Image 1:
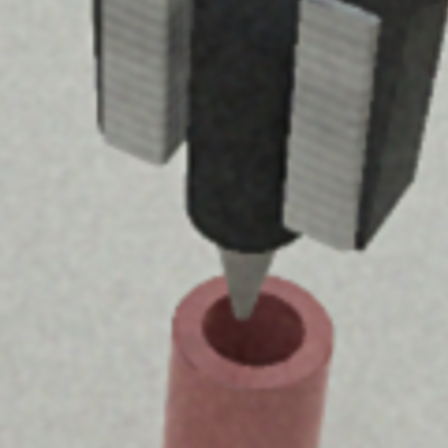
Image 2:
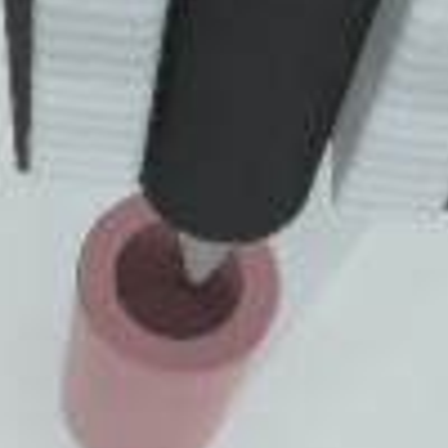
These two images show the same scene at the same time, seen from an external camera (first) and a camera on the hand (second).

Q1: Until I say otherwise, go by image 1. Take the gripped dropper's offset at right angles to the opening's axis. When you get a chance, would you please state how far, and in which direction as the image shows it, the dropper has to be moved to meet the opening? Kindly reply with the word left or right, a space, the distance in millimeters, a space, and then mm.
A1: right 1.7 mm
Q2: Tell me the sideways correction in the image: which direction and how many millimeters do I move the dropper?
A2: Right, 1.7 mm
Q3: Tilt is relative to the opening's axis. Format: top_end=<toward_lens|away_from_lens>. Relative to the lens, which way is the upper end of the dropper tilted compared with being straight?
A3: top_end=toward_lens
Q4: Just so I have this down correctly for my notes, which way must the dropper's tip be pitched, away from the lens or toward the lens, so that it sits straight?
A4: Toward
